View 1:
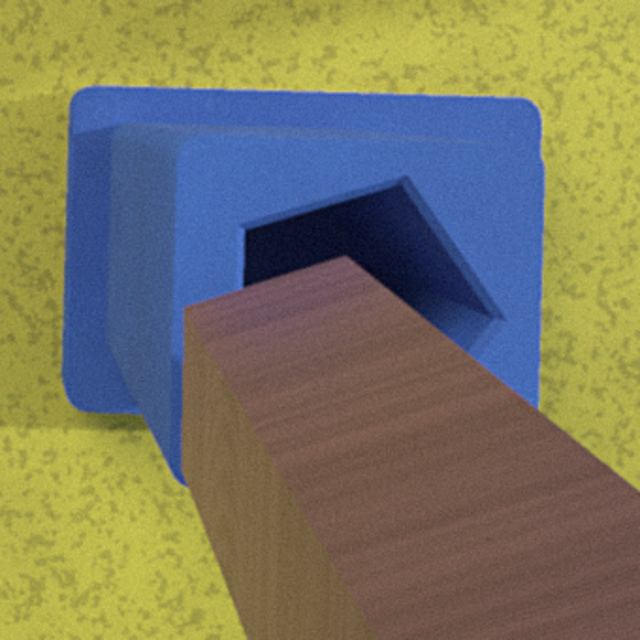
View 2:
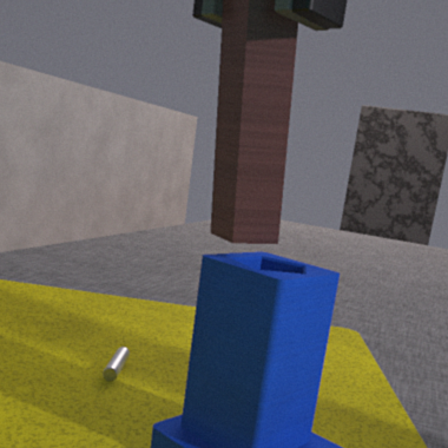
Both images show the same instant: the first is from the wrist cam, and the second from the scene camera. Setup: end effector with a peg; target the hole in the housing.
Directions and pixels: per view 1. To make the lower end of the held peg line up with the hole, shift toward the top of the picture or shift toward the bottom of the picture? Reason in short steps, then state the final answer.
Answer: Leading end at (297, 389), hole at (357, 316)
Gap along the axis ≈ 9.8 mm
Pushed straight in, it lands at (277, 369)
Its miss has a component of 53.2 px toward the bottom of the picture
Scale that way ≈ 8.52 px/mm
Offset = 53.2 / 8.52 = 6.2 mm
Answer: Up
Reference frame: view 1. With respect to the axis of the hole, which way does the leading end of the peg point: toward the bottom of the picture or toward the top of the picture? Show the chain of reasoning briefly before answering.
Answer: Leading end at (297, 389)
30 mm back along its center line: (384, 505)
If it were straight, that would be at (385, 470)
The difference has a component of 35.9 px toward the bottom of the picture
At about 11.67 px/mm, that's 35.9 / 11.67 = 3.1 mm
Its back end leans asin(3.1 / 30) = 6° that way, so its leading end points toward the top of the picture
Answer: Up
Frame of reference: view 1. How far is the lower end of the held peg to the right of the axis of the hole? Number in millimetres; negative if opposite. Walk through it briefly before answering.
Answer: Leading end at (297, 389), hole at (357, 316)
Gap along the axis ≈ 9.8 mm
Pushed straight in, it lands at (277, 369)
Its miss has a component of 79.9 px left
Scale that way ≈ 8.52 px/mm
Offset = 79.9 / 8.52 = 9.4 mm
Answer: -9.4
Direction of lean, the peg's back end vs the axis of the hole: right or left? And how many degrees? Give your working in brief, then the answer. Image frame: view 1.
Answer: Leading end at (297, 389)
30 mm back along its center line: (384, 505)
If it were straight, that would be at (385, 470)
The difference has a component of 0.6 px left
At about 11.67 px/mm, that's 0.6 / 11.67 = 0.1 mm
Its back end leans asin(0.1 / 30) = 0° that way
Answer: 0°
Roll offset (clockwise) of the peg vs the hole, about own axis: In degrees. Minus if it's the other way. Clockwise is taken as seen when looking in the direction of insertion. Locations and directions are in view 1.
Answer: -2
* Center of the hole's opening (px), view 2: (271, 264)
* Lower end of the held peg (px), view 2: (248, 236)
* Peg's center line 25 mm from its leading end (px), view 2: (252, 174)
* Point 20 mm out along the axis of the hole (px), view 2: (279, 215)
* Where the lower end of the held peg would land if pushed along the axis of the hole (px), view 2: (244, 259)
